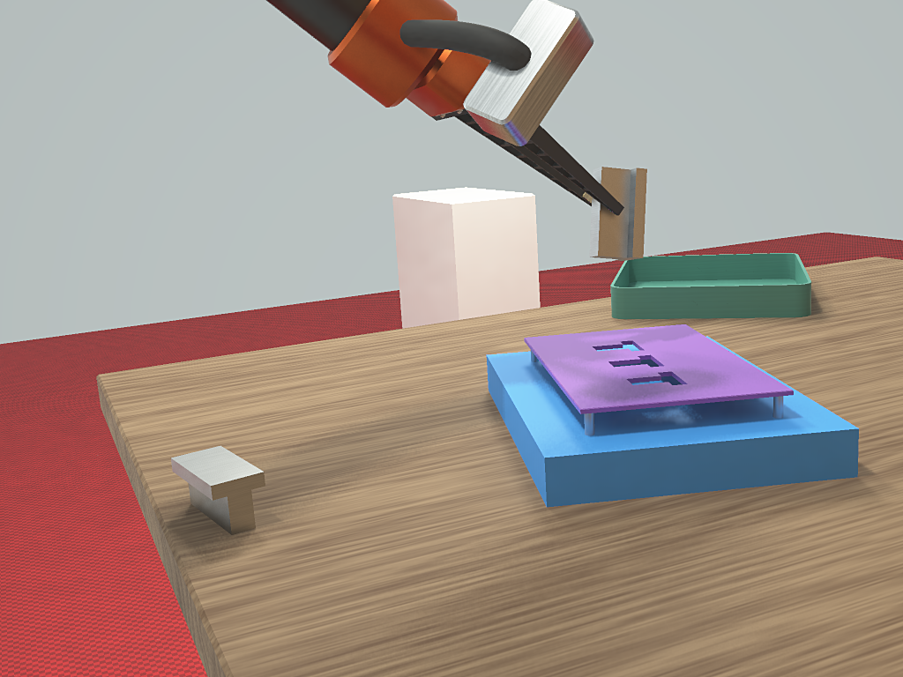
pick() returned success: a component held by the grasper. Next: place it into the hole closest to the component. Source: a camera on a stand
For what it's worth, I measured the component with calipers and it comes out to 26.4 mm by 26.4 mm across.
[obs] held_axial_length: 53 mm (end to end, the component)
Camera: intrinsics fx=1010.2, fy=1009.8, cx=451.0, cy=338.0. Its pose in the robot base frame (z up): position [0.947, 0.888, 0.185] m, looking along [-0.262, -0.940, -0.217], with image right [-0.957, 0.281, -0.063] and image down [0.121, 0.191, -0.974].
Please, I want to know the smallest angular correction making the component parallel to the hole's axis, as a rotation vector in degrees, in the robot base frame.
[-11, 10, 0]
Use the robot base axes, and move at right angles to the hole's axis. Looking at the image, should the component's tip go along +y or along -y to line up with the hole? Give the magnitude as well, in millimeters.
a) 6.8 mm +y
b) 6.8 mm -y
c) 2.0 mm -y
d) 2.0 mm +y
a
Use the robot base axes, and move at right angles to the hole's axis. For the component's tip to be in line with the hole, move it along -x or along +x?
+x
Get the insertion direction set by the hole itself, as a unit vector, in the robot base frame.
[0.00, 0.00, -1.00]
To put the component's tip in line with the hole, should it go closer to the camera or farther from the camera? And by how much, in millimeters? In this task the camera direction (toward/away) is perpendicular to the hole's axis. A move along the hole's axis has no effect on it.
Hard to tell from this view: probably between 9.0 mm closer and 2.0 mm farther. I'd look again from closer, or from another side.
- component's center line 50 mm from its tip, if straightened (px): (611, 174)
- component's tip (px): (613, 258)
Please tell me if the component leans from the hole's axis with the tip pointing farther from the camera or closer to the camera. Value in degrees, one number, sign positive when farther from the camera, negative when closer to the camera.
-14
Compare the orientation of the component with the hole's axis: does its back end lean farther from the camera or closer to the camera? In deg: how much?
farther, 14 degrees
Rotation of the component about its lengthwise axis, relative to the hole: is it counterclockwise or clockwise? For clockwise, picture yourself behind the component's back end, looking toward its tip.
counterclockwise
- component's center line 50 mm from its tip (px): (617, 175)
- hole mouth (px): (616, 347)
